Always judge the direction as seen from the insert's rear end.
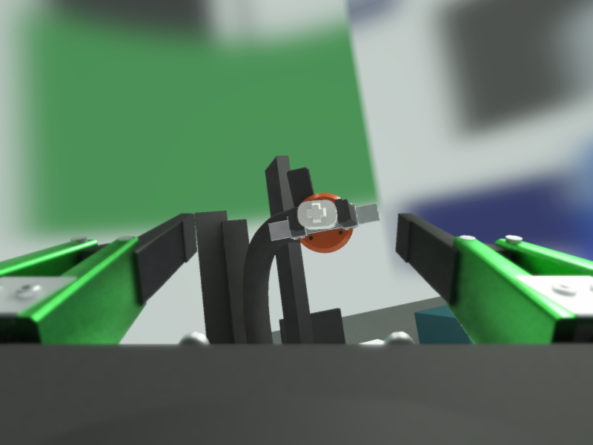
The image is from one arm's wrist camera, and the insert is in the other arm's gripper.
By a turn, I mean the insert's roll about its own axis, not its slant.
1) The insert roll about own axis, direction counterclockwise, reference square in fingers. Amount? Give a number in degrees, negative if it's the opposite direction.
8
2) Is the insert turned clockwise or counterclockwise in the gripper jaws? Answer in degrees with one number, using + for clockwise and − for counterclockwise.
-8
